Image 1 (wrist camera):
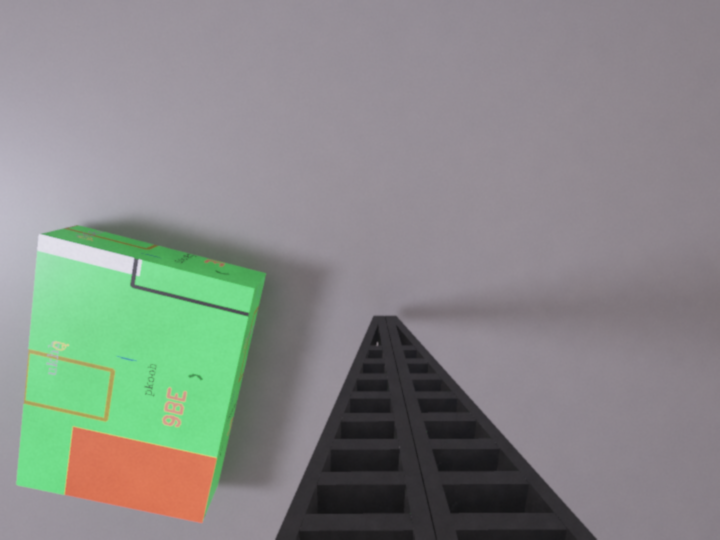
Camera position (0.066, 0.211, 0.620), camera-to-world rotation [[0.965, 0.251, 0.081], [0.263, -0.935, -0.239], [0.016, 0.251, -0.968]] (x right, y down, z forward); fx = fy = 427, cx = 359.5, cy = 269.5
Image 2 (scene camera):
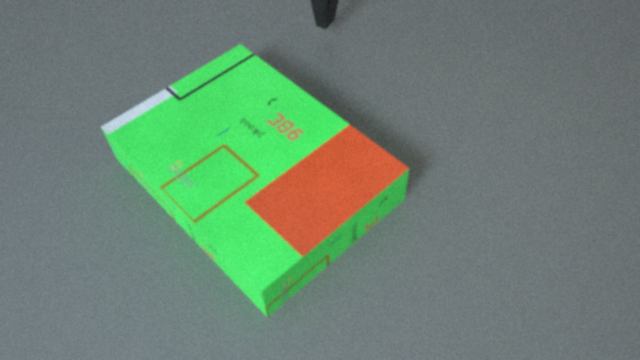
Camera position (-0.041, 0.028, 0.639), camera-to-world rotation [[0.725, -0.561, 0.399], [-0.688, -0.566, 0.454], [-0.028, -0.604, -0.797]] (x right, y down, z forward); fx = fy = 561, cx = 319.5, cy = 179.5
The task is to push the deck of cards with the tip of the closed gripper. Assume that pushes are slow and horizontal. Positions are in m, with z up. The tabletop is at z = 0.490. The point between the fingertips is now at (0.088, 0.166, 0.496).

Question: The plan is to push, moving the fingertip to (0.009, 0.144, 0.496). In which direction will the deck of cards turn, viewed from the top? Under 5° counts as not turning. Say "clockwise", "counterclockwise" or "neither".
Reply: counterclockwise

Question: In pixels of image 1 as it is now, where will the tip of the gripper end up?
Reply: (116, 326)

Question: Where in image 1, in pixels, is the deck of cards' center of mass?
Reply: (141, 378)

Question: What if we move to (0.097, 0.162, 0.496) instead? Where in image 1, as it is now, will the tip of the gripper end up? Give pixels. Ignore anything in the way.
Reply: (410, 342)

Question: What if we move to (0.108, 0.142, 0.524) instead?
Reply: (442, 462)
